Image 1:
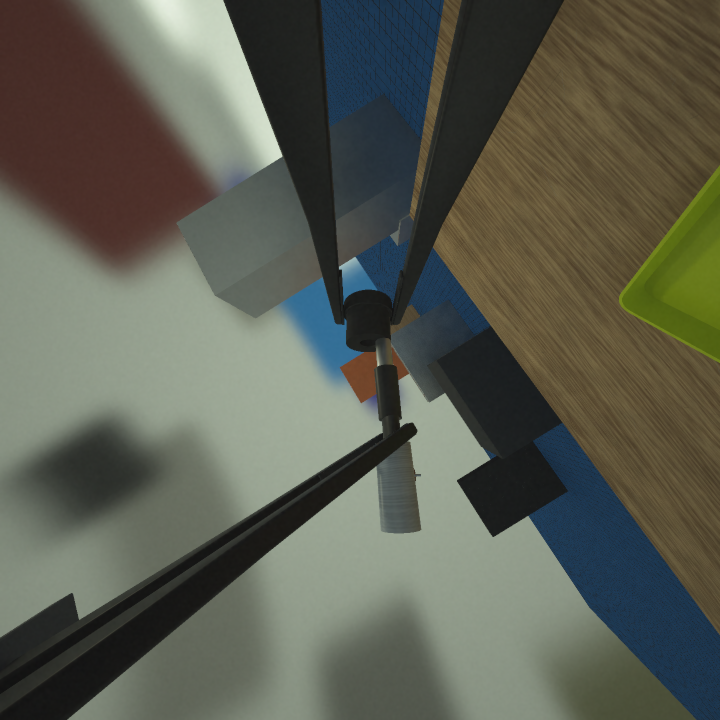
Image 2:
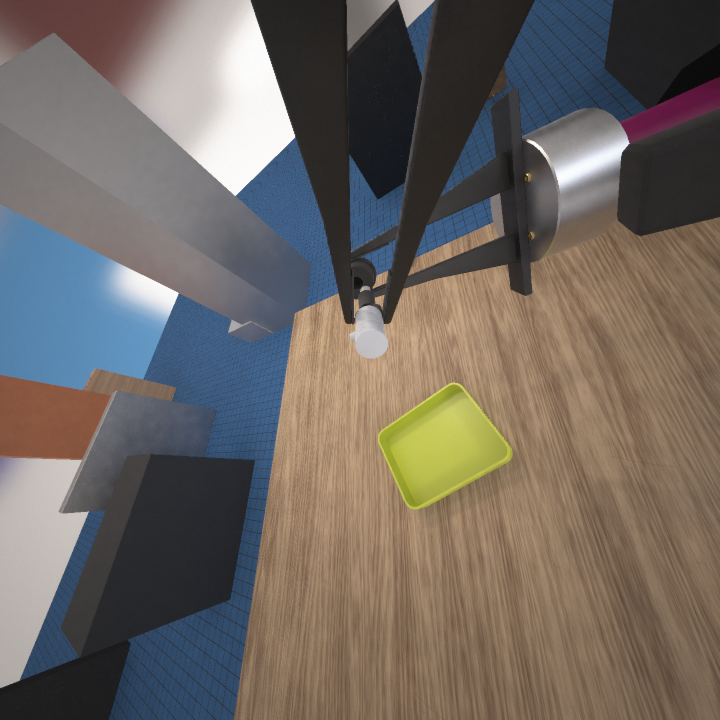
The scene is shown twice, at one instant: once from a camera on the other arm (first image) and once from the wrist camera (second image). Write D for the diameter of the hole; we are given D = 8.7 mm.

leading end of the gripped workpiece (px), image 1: (382, 341)
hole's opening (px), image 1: (368, 343)
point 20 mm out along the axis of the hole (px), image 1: (369, 381)
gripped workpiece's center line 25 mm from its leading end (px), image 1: (387, 389)
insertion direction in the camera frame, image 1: [0.00, -0.93, 0.37]
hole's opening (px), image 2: (356, 283)
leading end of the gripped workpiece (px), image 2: (365, 290)
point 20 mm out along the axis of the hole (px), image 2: (353, 292)
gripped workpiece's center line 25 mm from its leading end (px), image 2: (367, 303)
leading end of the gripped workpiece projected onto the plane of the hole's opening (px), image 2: (365, 290)
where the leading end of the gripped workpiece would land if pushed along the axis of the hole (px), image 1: (382, 340)
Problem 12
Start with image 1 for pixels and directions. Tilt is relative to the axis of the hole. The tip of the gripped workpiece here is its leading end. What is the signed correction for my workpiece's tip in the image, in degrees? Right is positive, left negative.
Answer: 2.5°
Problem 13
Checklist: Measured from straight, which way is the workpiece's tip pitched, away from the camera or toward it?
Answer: The tip is pitched 5.1° away from the camera.
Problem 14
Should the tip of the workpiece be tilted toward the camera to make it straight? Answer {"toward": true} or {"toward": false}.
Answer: {"toward": true}
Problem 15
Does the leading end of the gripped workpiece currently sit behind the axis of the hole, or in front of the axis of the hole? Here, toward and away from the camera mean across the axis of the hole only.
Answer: in front
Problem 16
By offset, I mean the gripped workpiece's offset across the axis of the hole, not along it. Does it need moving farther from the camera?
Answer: Yes.
